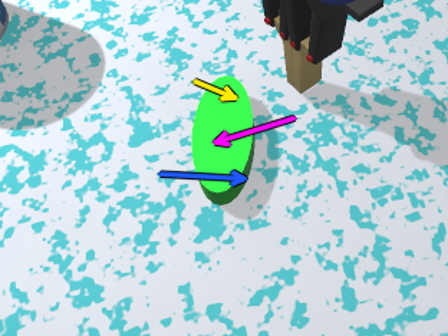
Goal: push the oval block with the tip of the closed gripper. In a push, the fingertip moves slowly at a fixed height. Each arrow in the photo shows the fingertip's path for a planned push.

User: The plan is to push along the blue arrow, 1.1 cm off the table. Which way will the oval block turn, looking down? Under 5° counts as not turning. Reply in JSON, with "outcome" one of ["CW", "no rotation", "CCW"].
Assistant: {"outcome": "CCW"}
